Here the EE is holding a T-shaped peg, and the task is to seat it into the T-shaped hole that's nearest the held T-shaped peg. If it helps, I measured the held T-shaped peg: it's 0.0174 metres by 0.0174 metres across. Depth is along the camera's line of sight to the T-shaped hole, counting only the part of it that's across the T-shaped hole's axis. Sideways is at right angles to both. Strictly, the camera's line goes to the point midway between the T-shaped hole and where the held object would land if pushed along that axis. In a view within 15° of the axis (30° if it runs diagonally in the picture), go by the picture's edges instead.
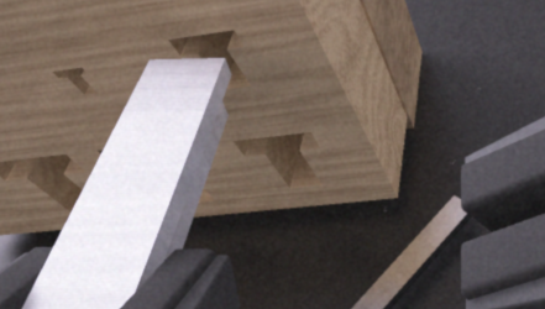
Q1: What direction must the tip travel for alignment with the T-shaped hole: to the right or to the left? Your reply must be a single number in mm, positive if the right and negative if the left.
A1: 1.9
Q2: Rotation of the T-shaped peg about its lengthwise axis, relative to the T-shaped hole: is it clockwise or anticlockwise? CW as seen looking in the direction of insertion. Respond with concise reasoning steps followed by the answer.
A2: Across its tip, its midline runs from x=169, y=87 to x=234, y=85
Matched to the T-shaped hole, that would run from x=172, y=91 to x=231, y=81
So it's rolled about 10° clockwise
Answer: Clockwise
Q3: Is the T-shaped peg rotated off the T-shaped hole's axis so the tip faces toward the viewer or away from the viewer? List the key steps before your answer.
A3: If it were straight, the T-shaped peg would be seen about 49° from end-on
It's seen about 43° from end-on
Its rear end leans 49 - 43 = 6° toward the viewer, so its tip points away from the viewer
Answer: Away
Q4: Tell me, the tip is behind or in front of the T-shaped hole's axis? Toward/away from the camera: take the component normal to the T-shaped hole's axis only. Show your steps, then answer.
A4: Tip at x=201, y=86, T-shaped hole at x=219, y=62
Gap along the axis ≈ 10.5 mm
Pushed straight in, it lands at x=213, y=57
Its miss has a component of 2.1 px toward the viewer
Scale that way ≈ 2.68 px/mm
Offset = 2.1 / 2.68 = 0.8 mm
Answer: In front
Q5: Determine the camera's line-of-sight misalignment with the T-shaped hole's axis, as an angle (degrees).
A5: 47 degrees
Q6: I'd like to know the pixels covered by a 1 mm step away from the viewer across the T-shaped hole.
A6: 2.7
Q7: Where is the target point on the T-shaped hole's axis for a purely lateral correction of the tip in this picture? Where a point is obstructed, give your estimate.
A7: x=209, y=91
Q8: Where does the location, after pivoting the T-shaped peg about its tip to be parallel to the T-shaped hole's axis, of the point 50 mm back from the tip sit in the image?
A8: x=133, y=263
